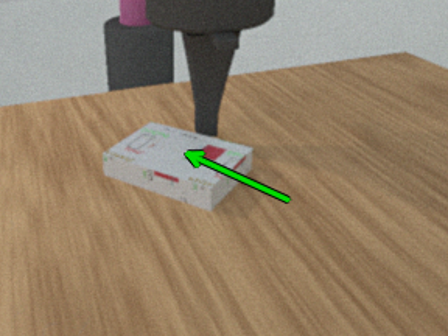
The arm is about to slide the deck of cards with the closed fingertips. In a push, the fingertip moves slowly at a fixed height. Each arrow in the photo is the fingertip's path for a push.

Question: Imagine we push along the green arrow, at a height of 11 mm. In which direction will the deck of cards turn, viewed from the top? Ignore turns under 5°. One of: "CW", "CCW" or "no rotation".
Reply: CCW
